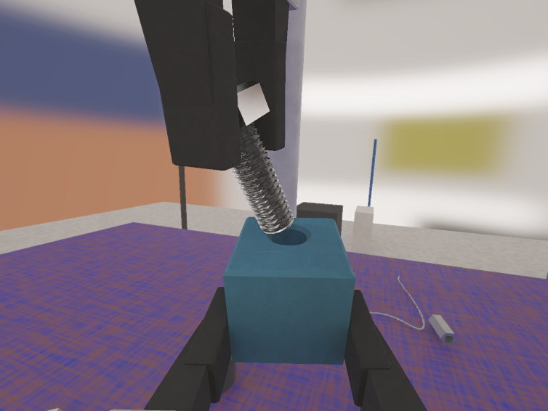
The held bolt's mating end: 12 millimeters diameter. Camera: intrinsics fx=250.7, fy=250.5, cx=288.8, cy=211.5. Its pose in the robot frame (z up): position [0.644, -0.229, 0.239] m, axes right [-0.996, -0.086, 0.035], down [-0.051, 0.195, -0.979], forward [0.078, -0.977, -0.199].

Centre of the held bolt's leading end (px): [278, 224]
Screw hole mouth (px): [288, 233]
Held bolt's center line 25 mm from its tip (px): [247, 157]
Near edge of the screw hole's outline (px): [289, 243]
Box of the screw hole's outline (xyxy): [270, 225, 307, 243]
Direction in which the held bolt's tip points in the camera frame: [0.33, 0.81, 0.49]
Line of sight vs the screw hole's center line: 61.6°
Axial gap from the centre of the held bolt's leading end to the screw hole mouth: 2.2 mm
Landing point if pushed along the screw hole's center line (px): [278, 229]
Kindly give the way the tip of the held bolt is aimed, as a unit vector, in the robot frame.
[-0.33, -0.35, -0.87]
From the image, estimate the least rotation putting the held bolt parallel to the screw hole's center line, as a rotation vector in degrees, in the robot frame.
[9, -19, 4]
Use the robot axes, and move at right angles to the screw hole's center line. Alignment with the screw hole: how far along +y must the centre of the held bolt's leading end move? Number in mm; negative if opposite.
2.4
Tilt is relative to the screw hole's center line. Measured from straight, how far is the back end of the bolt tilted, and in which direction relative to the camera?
7.6°, toward the camera
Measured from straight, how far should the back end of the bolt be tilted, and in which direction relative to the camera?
7.6°, away from the camera
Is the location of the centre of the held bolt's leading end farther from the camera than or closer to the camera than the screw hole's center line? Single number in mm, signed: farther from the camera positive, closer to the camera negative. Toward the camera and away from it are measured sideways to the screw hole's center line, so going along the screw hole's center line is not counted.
2.8
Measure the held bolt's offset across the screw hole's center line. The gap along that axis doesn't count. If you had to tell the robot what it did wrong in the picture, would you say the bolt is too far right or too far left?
I'd say it's too far left.
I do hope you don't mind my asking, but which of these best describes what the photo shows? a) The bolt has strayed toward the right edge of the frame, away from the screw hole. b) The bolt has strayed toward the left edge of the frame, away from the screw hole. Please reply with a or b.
b
